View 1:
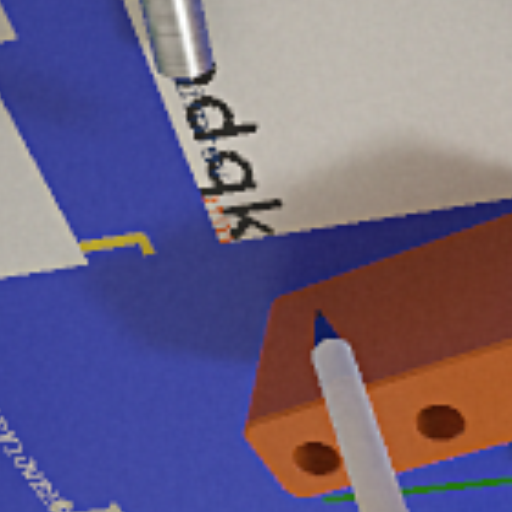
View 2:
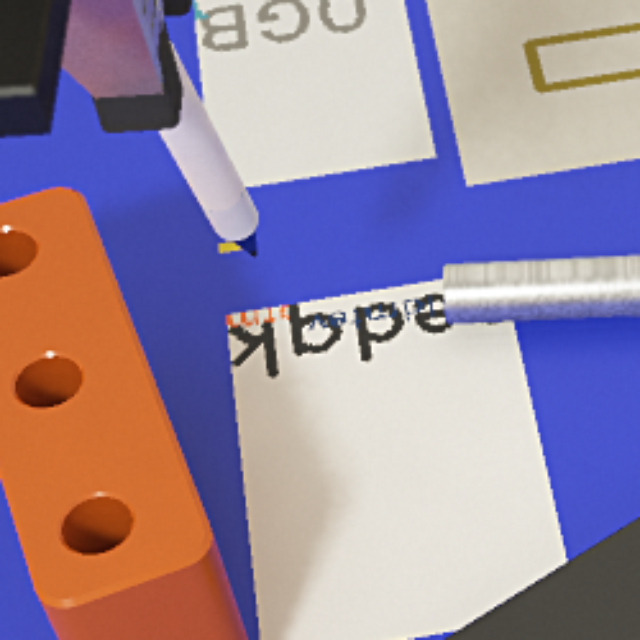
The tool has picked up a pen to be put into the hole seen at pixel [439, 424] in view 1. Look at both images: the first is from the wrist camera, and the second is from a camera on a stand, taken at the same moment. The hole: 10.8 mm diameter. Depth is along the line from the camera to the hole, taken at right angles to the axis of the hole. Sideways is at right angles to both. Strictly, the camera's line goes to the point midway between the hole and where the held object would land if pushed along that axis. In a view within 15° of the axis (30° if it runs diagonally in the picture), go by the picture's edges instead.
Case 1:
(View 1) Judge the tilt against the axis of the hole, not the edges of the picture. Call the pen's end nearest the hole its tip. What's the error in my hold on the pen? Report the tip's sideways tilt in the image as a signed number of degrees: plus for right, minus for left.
-18°
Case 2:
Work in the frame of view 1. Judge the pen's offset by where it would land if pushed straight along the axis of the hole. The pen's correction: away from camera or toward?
Away from the camera.
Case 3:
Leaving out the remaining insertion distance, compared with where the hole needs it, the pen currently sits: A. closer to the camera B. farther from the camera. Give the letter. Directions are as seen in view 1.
A
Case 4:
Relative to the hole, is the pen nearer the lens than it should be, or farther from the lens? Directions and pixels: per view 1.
Nearer
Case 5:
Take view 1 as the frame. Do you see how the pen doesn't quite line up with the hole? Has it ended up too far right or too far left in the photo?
It's ended up too far left.
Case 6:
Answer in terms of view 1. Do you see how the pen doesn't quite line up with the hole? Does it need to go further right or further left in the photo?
It needs to go further right.
